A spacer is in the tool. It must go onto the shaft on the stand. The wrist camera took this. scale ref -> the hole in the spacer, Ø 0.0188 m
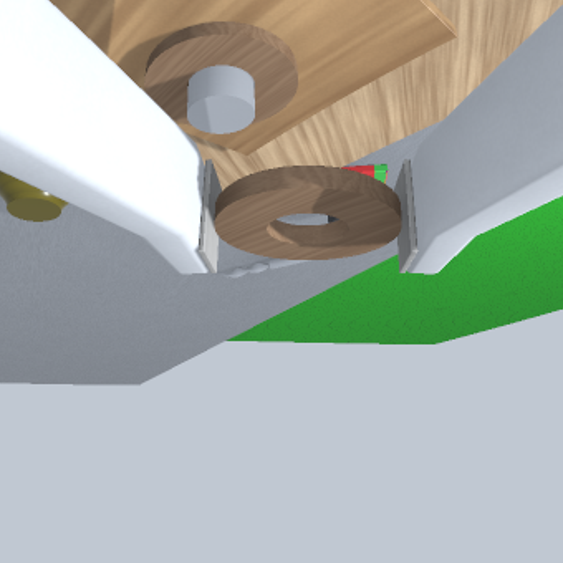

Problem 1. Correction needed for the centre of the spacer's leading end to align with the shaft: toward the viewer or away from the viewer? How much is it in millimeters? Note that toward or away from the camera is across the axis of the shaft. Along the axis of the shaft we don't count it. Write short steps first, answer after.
Leading end at [308, 209], shaft at [221, 115]
Gap along the axis ≈ 32.5 mm
Pushed straight on, it lands at [298, 98]
Its miss has a component of 13.7 px toward the viewer
Scale that way ≈ 2.18 px/mm
Offset = 13.7 / 2.18 = 6.3 mm
Final answer: 6.3 mm away
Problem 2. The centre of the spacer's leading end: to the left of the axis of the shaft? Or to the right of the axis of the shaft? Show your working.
Leading end at [308, 209], shaft at [221, 115]
Gap along the axis ≈ 32.5 mm
Pushed straight on, it lands at [298, 98]
Its miss has a component of 78.5 px to the right
Scale that way ≈ 3.81 px/mm
Offset = 78.5 / 3.81 = 20.6 mm
Final answer: right
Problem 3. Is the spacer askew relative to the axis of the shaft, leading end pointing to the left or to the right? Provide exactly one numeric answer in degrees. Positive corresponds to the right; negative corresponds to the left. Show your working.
Leading end at [308, 209]
10 mm back along its center line: [308, 250]
If it were straight, that would be at [311, 250]
The difference has a component of 3.2 px to the left
At about 4.41 px/mm, that's 3.2 / 4.41 = 0.7 mm
Its tail end leans asin(0.7 / 10) = 4° that way, so its leading end points to the right
Final answer: 4
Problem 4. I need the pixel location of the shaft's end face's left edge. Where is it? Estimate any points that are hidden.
[187, 118]
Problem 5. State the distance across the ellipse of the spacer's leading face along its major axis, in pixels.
185
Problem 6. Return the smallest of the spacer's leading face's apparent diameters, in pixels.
78
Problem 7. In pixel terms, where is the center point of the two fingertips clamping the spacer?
[307, 228]
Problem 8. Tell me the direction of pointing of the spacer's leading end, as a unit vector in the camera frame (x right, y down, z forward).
[0.00, -0.98, 0.22]
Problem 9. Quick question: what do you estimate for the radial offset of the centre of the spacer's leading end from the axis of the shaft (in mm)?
21.6
